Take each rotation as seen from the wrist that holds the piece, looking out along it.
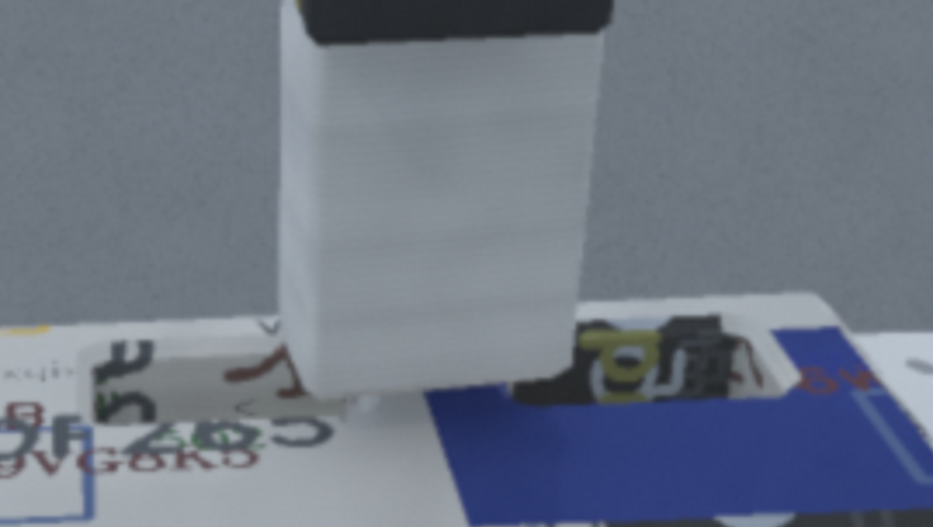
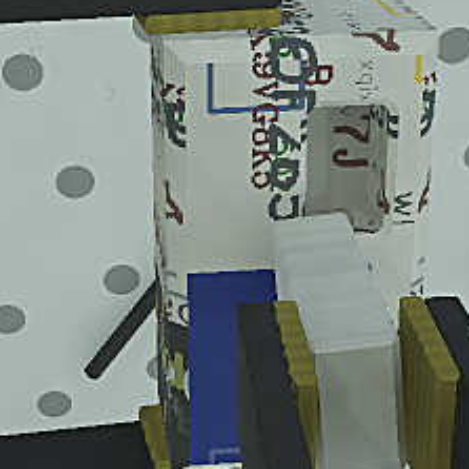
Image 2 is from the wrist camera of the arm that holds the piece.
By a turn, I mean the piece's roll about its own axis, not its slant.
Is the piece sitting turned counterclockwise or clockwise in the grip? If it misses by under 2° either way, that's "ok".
counterclockwise
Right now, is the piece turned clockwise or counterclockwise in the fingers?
counterclockwise
